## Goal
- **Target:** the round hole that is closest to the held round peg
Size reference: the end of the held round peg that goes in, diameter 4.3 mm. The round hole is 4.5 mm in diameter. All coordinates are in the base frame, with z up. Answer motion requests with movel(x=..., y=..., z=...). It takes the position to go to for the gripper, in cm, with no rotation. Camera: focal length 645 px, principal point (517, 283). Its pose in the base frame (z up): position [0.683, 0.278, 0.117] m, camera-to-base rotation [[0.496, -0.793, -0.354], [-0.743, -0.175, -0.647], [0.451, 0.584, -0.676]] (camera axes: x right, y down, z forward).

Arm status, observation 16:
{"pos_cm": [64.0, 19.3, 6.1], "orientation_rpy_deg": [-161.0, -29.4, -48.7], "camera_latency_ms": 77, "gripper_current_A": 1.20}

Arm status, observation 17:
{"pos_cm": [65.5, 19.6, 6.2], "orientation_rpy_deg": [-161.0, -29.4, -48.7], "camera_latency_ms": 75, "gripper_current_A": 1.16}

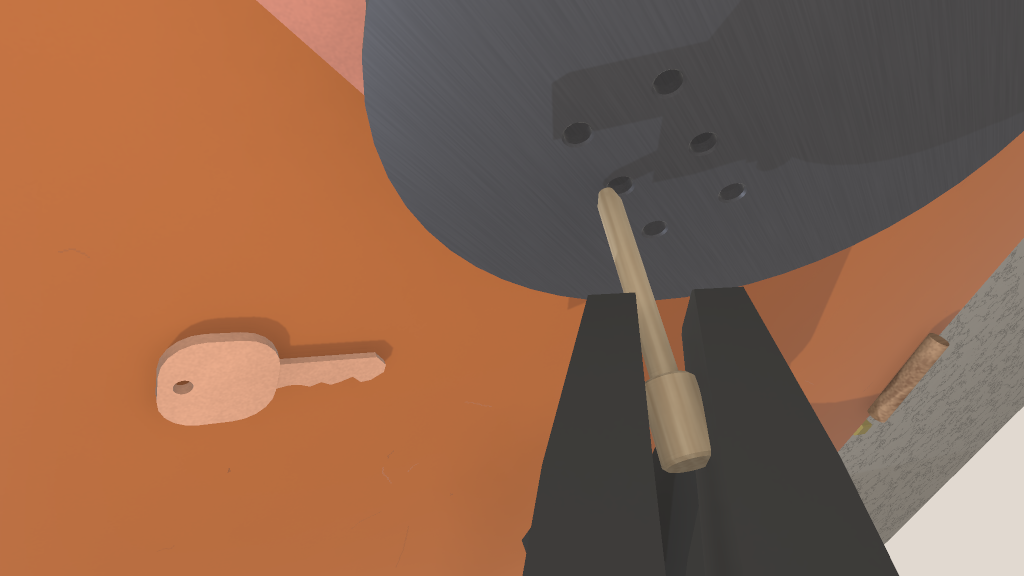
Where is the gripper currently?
[65.5, 19.6, 6.2]
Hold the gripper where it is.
movel(x=65.5, y=19.6, z=6.2)
